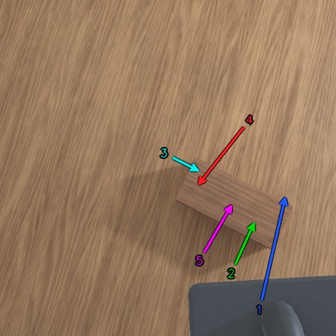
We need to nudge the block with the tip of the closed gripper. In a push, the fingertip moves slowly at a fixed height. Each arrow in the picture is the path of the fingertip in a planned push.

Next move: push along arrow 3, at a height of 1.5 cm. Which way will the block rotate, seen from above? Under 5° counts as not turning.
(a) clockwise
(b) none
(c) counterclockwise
b
